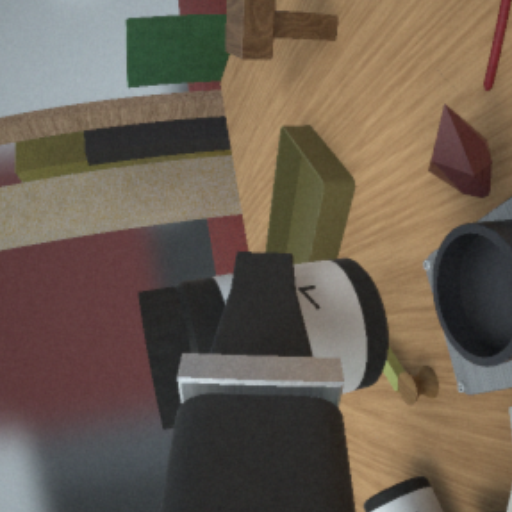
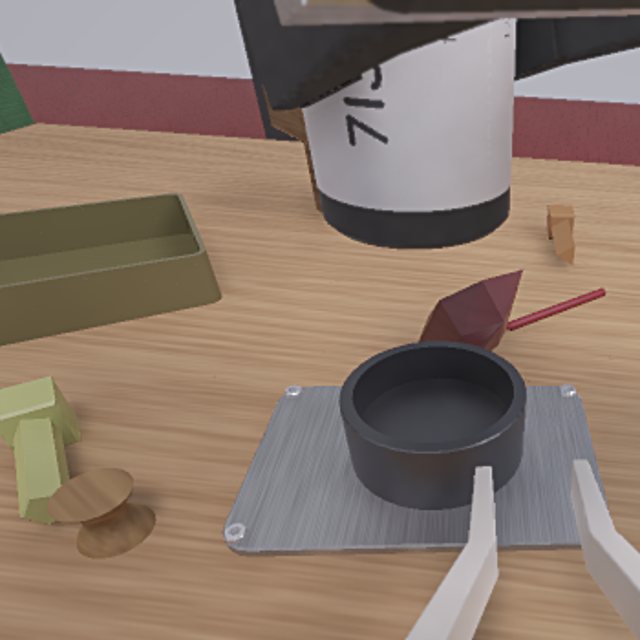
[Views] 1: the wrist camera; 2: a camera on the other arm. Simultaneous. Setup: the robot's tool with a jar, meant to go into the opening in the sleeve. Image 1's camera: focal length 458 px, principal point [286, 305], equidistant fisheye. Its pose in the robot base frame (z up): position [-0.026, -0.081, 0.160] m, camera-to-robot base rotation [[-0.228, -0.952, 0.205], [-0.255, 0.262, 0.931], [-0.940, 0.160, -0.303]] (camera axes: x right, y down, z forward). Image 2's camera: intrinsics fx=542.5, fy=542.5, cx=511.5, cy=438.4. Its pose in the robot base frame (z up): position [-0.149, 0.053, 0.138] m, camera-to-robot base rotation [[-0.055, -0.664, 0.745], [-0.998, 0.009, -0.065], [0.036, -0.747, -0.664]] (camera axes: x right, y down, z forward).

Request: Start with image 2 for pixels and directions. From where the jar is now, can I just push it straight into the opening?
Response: Yes. It's lined up and straight, so push it straight in.
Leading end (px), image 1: [357, 322]
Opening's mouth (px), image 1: [474, 295]
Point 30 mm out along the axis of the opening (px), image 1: [417, 307]
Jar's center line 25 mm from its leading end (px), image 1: [293, 334]
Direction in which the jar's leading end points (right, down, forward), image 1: [0.94, -0.16, 0.30]
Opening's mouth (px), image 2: [434, 389]
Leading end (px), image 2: [418, 216]
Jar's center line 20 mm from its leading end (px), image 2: [412, 130]
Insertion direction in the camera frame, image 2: [-0.04, 0.75, 0.66]
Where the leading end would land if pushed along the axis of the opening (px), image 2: [431, 390]
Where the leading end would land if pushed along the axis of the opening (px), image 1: [474, 298]
